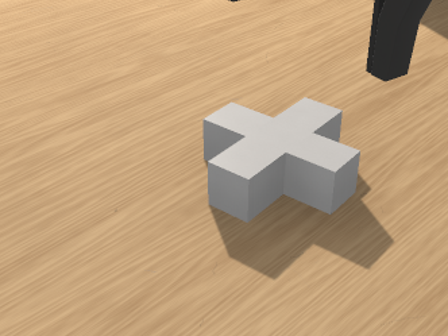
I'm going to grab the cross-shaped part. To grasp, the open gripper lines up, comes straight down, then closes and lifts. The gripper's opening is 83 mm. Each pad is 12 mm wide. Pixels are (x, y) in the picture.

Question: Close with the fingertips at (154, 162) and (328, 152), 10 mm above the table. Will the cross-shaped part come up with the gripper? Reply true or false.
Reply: true
